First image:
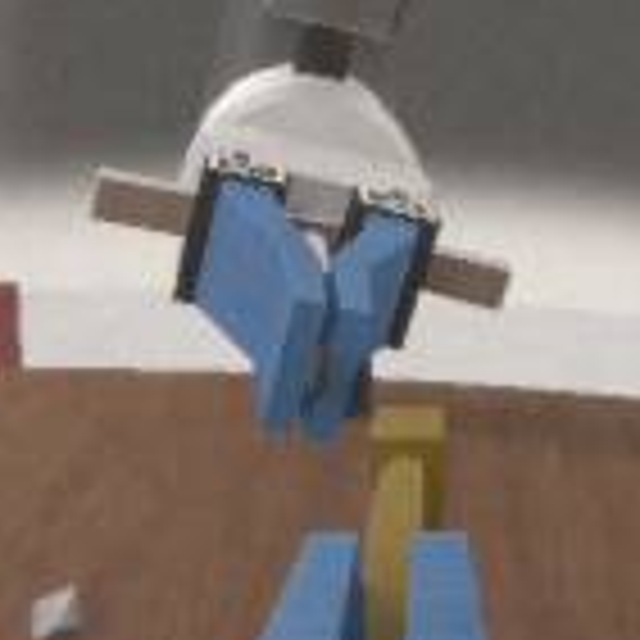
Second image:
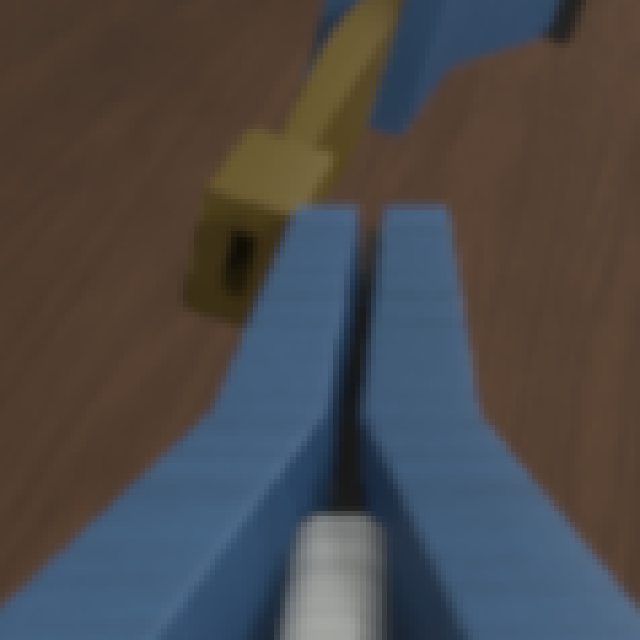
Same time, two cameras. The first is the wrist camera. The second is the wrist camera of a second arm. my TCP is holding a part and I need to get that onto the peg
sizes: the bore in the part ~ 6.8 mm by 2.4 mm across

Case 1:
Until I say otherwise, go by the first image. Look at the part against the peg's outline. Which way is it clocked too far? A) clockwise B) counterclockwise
B

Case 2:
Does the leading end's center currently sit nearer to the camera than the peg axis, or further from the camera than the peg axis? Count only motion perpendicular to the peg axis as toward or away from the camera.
further

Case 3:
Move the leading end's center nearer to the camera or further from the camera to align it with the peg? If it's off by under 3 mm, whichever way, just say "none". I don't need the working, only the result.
nearer

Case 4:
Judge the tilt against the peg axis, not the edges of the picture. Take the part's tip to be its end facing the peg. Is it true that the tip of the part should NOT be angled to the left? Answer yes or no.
no

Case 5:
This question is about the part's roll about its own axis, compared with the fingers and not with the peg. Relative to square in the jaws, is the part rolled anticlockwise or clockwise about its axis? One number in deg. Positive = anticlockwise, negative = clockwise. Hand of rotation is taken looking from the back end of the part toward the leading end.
-1

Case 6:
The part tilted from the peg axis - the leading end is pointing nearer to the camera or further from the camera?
further

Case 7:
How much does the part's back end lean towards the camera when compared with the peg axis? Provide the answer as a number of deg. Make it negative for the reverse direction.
6
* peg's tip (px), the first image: (321, 379)
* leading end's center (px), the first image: (411, 451)
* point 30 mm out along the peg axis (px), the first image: (330, 471)
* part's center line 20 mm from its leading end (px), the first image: (405, 508)
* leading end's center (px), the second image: (238, 264)
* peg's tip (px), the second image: (380, 261)
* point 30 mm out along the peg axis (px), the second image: (395, 132)
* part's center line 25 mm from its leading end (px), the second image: (307, 152)
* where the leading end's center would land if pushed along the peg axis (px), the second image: (224, 307)
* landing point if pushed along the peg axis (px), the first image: (404, 427)

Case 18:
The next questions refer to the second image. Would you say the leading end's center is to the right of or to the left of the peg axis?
left

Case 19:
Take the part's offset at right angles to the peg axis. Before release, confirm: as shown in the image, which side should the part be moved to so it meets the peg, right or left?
Right
